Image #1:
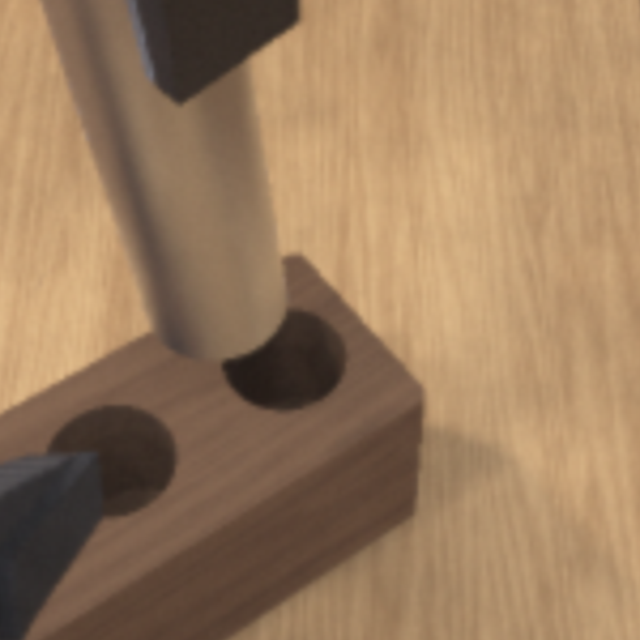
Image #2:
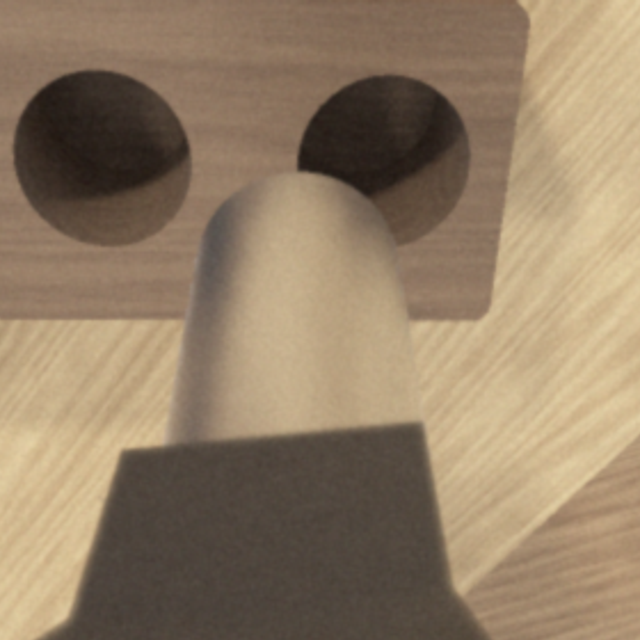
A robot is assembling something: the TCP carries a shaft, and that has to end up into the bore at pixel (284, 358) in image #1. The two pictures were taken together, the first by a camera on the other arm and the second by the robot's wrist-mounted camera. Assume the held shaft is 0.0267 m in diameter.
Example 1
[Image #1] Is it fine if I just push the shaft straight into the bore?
Not yet. Tilt the shaft's tail end 3 degrees right, pivoting on its tip. Shift the shaft 12.1 mm right and 9.3 mm away from the camera. Then slide it straight in.
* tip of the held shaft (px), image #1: [216, 301]
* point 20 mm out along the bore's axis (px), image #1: [279, 302]
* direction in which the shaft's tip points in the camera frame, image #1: [-0.01, 0.47, 0.88]
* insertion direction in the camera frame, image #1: [-0.05, 0.50, 0.87]
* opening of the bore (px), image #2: [383, 165]
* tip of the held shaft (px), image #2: [297, 273]
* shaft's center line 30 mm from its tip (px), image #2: [296, 386]
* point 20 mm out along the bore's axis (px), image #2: [399, 214]
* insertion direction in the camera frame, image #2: [-0.05, -0.61, 0.79]
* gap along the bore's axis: 34.5 mm
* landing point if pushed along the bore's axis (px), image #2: [286, 181]
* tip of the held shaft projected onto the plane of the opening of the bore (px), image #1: [232, 401]
